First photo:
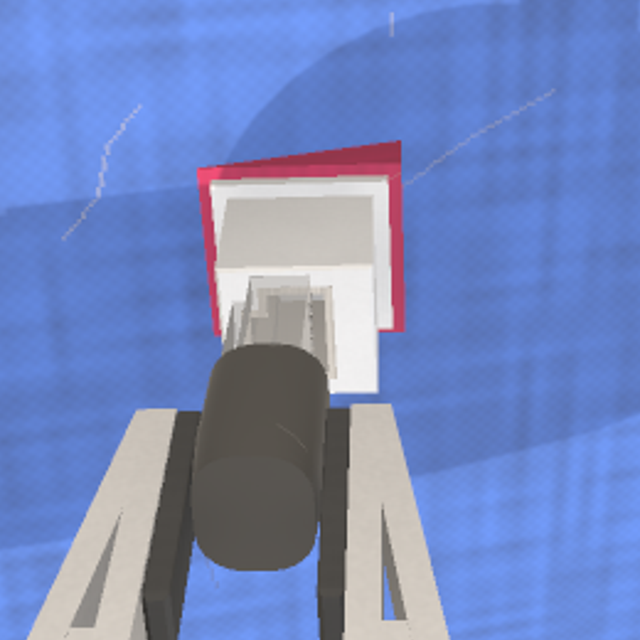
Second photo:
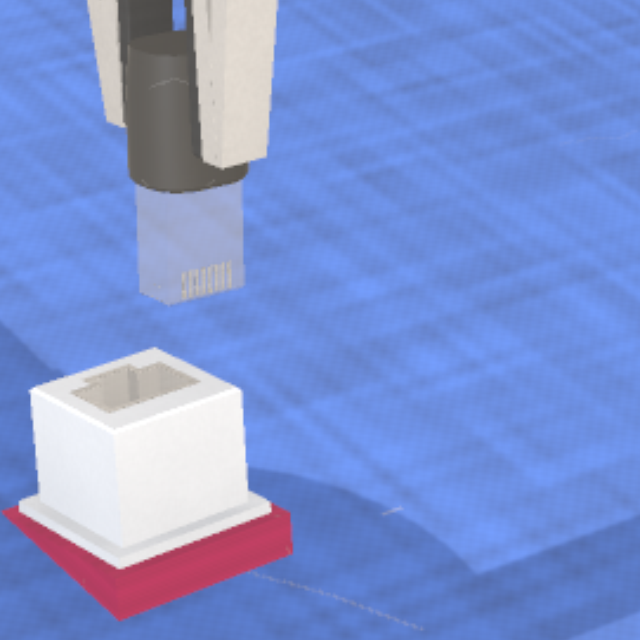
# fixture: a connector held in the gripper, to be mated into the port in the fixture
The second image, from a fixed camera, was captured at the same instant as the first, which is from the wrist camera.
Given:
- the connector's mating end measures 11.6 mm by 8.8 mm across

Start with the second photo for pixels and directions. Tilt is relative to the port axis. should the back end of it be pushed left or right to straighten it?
left
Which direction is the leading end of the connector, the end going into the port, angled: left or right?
left
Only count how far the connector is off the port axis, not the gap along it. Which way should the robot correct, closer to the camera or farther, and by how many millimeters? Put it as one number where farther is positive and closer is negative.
-6.0 mm
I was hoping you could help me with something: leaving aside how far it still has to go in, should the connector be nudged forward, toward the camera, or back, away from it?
forward
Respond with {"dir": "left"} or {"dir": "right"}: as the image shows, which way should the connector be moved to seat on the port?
{"dir": "left"}
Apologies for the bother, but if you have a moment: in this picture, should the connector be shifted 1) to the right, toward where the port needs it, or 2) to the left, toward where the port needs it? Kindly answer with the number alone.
2
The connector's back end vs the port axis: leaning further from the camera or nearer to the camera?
further
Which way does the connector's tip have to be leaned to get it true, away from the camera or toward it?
Away
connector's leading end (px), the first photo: [283, 318]
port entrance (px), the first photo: [297, 333]
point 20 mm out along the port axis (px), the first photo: [288, 446]
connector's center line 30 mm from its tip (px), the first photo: [256, 497]
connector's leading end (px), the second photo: [192, 290]
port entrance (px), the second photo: [135, 387]
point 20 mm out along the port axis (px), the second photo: [123, 239]
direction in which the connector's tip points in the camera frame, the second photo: [-0.01, 0.94, 0.34]
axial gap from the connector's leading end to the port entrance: 10.2 mm
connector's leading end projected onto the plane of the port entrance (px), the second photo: [197, 364]
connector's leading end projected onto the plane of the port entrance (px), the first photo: [288, 266]
